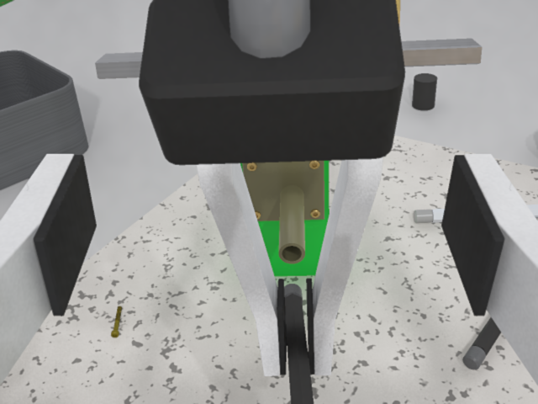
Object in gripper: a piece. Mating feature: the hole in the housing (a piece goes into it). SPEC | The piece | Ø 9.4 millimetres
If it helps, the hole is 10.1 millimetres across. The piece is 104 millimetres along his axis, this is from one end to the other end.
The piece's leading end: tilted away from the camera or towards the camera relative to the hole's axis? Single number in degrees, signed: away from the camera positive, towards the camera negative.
12
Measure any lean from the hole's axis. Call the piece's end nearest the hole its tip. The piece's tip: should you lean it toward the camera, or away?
toward
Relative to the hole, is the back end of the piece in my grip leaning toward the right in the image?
Yes
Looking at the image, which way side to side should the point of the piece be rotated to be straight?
Right
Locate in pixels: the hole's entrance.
(291, 253)
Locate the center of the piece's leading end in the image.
(291, 291)
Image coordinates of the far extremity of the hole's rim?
(291, 261)
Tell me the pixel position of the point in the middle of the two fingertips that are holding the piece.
(297, 358)
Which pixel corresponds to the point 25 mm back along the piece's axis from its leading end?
(294, 319)
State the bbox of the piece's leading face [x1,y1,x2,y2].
[284, 284, 299, 297]
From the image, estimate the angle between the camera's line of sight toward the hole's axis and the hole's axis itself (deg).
39
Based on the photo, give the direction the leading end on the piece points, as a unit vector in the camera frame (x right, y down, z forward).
[-0.01, -0.37, 0.93]
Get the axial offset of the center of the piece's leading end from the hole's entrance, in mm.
28.3
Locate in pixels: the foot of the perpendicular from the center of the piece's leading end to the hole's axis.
(291, 291)
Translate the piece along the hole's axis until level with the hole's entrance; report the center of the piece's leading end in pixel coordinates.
(291, 253)
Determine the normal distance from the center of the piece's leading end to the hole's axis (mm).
0.0
